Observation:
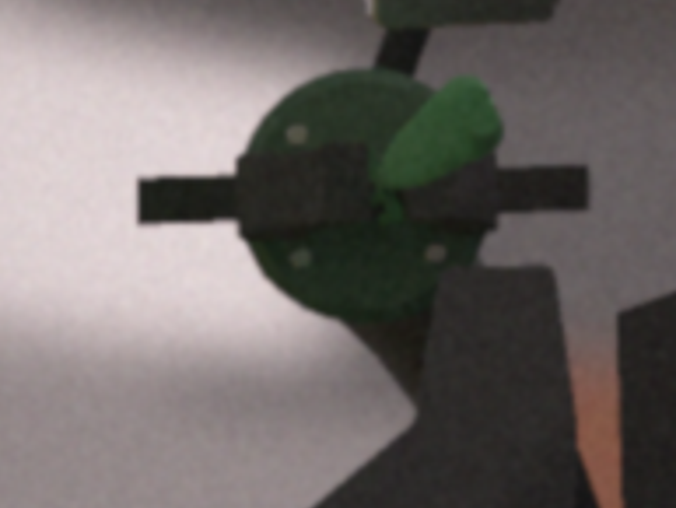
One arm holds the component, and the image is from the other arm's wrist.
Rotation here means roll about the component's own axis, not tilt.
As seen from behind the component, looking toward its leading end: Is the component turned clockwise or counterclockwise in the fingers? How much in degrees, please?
23.4° clockwise
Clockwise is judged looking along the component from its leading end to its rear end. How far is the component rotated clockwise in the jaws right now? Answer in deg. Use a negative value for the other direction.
-23.4
